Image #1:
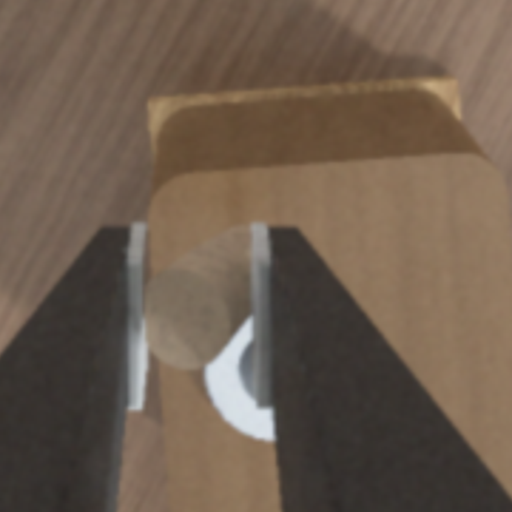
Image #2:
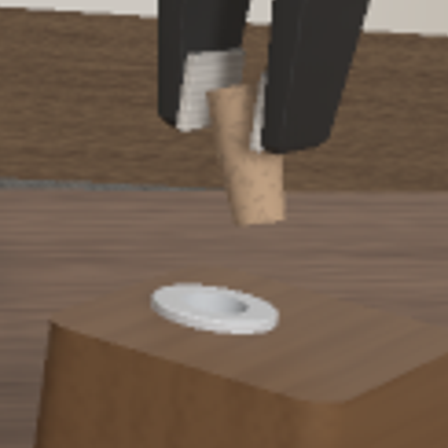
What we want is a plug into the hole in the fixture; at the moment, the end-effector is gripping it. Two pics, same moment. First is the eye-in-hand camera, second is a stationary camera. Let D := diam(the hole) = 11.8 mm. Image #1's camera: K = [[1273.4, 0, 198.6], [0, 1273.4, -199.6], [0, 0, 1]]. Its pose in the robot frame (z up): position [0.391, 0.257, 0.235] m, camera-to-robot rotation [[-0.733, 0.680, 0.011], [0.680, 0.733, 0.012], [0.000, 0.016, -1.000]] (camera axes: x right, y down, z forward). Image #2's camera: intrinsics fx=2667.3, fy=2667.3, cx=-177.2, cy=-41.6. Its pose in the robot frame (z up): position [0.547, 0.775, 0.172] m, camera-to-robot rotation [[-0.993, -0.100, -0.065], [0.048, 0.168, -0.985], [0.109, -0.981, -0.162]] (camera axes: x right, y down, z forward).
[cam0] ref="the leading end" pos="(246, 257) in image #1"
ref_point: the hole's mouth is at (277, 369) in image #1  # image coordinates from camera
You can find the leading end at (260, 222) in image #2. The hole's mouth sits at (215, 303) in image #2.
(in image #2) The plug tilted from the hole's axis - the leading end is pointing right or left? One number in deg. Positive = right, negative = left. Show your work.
Leading end at (260, 222)
20 mm back along its center line: (243, 113)
If it were straight, that would be at (275, 115)
The difference has a component of 31.8 px left
At about 5.61 px/mm, that's 31.8 / 5.61 = 5.7 mm
Its tail end leans asin(5.7 / 20) = 17° that way, so its leading end points right
Answer: +17
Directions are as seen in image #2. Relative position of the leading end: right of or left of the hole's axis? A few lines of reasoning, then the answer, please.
Leading end at (260, 222), hole at (215, 303)
Gap along the axis ≈ 10.4 mm
Pushed straight in, it lands at (252, 278)
Its miss has a component of 33.2 px right
Scale that way ≈ 5.69 px/mm
Offset = 33.2 / 5.69 = 5.8 mm
Answer: right
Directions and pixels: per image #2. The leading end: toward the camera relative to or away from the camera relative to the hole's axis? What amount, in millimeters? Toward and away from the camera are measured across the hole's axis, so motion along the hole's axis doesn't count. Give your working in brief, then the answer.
Image #2: leading end at (260, 222), hole at (215, 303)
Image #1: leading end at (246, 257), hole at (277, 369)
Let g be the gap along the axis, d the offset away from image #2's camera, and s the offset to the right in image #2
s ≈ 5.8 mm
In image #2 it looks 15.5 mm out along the axis: 0.96 g + 0.27 d = 15.5
In image #1 it looks -14.8 mm out along the axis: 0.43 g - 0.84 d - 0.34 s = -14.8
Solving: g = 10.4 mm, d = 20.6 mm
Answer: away, 20.6 mm
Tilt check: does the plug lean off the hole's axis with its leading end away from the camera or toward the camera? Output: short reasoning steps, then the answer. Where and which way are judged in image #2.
If it were straight, the plug would be seen about 76° from end-on
It's seen about 89° from end-on
Its tail end leans 89 - 76 = 13° away from the camera, so its leading end points toward the camera
Answer: toward
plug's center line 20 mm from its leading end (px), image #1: (196, 305)
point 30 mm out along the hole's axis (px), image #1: (291, 478)
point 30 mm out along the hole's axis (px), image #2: (238, 136)
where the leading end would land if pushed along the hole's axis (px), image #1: (244, 231)
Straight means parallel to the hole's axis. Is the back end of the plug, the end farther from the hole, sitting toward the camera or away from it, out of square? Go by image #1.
Toward the camera
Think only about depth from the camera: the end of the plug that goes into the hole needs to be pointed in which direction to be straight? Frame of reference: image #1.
Toward the camera
